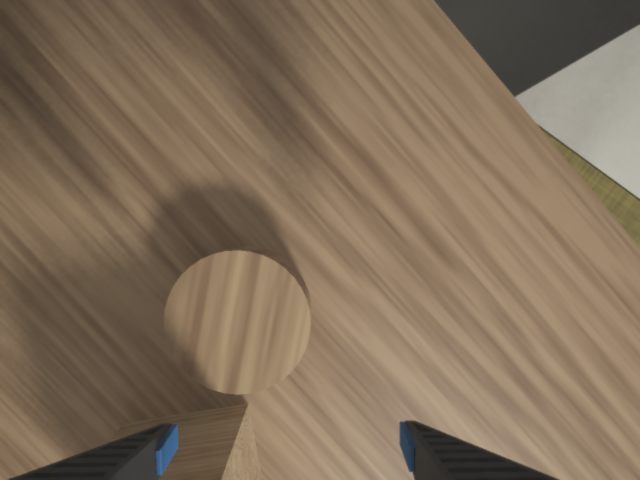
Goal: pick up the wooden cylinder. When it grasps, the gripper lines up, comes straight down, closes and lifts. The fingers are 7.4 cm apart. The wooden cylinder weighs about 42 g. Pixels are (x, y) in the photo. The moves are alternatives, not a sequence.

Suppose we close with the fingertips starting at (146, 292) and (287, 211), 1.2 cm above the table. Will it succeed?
No.

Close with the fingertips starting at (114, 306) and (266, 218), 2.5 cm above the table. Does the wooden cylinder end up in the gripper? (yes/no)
no

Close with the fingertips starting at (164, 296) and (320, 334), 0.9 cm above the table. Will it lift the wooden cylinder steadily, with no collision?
Yes.
